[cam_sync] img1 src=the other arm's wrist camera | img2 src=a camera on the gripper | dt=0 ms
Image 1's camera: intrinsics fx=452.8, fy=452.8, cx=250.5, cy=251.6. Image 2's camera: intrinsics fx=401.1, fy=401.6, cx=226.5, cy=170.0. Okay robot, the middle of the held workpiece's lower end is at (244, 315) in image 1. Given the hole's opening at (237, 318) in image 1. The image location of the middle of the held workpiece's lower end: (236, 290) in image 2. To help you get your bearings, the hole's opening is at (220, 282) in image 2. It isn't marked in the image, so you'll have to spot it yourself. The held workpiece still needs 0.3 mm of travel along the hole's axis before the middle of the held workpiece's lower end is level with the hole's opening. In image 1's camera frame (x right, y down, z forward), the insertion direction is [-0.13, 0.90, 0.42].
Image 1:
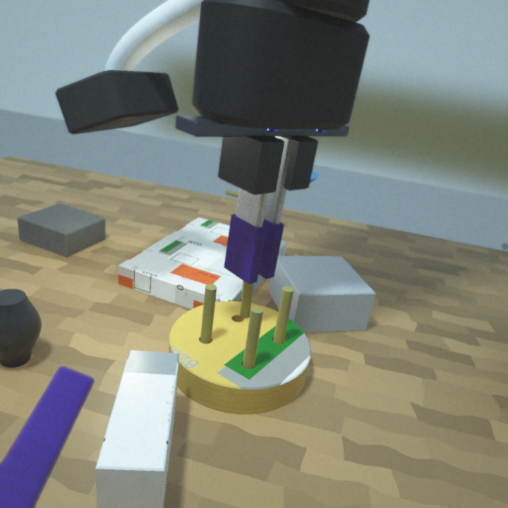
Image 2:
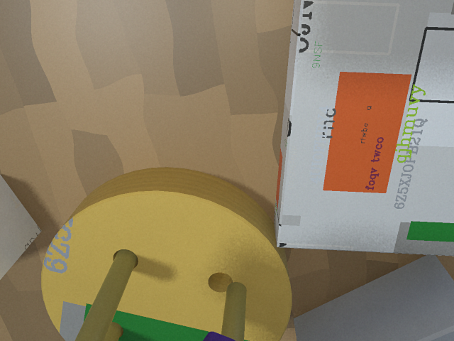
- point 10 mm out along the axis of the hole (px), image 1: (239, 304)
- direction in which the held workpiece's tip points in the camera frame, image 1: [-0.09, 0.89, 0.45]
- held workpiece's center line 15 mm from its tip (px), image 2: (233, 326)
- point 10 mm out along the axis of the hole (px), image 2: (218, 306)
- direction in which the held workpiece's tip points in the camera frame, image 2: [0.08, -0.38, 0.92]
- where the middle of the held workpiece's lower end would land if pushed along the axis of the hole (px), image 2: (236, 289)
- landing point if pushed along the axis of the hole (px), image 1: (244, 315)
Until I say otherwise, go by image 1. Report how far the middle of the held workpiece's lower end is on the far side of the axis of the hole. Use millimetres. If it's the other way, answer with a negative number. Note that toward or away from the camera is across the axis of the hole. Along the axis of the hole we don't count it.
4.0
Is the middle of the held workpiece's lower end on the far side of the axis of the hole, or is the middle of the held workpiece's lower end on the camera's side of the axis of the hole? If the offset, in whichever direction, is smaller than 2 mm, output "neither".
far side
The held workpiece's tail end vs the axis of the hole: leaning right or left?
left
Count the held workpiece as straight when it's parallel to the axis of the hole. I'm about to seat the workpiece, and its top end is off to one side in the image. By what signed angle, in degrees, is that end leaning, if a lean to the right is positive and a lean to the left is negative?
-2°
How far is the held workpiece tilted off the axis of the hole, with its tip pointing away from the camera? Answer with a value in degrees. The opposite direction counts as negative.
2
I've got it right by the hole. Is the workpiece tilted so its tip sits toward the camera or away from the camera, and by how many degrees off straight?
Tip away from the camera, 2°
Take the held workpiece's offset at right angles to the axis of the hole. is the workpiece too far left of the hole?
no
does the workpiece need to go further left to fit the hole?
yes
